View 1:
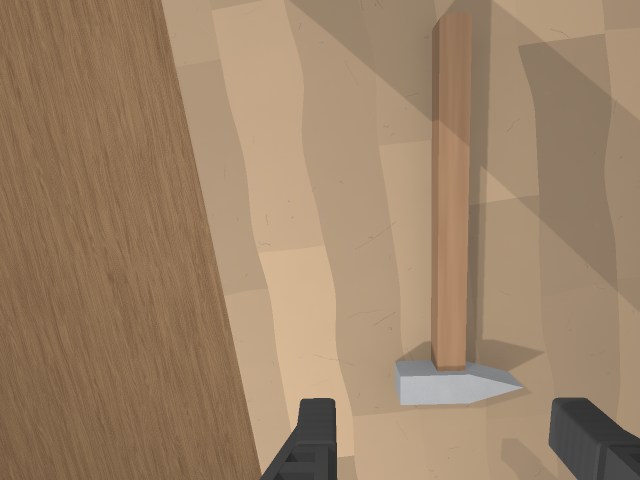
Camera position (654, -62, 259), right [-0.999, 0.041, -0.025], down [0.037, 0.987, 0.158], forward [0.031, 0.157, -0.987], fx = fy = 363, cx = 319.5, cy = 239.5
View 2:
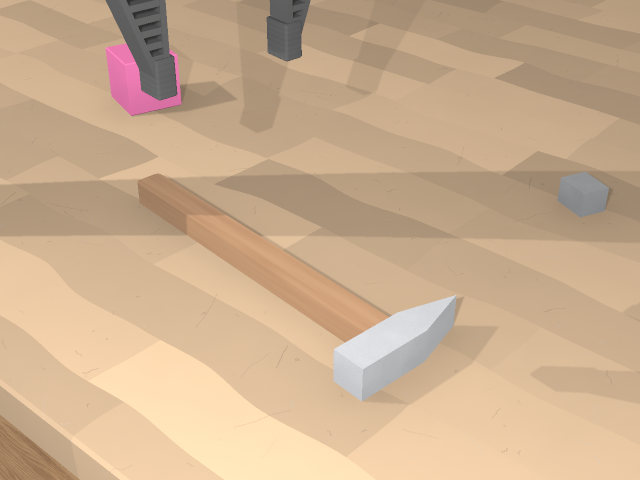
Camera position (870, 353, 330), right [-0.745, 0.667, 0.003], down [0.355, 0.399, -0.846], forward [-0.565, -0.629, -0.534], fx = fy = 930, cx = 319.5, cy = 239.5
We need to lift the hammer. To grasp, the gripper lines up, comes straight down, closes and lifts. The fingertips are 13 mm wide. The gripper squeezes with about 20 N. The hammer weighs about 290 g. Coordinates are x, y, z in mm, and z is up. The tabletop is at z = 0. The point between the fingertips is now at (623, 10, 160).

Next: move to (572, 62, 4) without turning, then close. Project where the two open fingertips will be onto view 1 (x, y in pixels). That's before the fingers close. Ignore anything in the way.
(403, 346) and (489, 346)

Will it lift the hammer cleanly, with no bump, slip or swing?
Yes.

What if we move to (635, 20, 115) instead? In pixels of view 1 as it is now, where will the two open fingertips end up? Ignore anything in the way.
(307, 377) and (456, 376)

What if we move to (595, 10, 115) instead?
(401, 351) and (554, 350)
